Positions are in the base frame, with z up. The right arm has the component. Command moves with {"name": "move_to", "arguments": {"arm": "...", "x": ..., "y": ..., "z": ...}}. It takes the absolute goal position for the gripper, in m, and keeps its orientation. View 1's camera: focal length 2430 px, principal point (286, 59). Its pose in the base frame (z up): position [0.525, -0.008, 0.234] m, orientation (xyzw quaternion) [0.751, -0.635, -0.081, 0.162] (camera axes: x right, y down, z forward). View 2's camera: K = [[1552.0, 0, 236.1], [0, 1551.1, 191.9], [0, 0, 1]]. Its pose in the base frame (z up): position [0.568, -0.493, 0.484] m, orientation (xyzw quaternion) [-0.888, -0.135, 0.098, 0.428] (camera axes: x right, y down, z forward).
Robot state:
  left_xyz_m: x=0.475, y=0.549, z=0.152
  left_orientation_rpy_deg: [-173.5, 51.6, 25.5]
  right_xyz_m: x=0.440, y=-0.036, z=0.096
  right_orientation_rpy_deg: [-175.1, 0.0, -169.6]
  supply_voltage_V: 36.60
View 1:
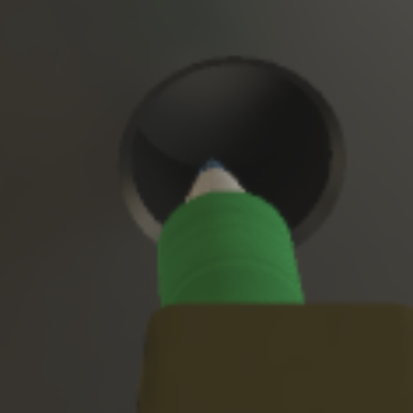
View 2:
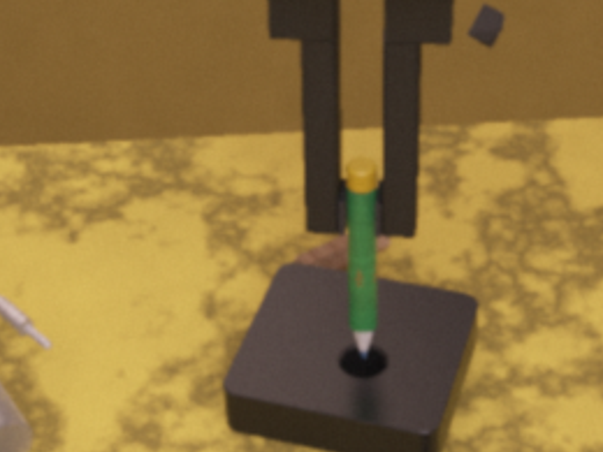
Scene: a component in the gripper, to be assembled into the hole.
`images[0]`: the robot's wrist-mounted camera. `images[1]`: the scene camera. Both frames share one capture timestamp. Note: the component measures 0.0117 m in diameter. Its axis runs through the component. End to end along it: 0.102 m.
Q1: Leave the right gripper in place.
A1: {"name": "move_to", "arguments": {"arm": "right", "x": 0.440, "y": -0.036, "z": 0.096}}
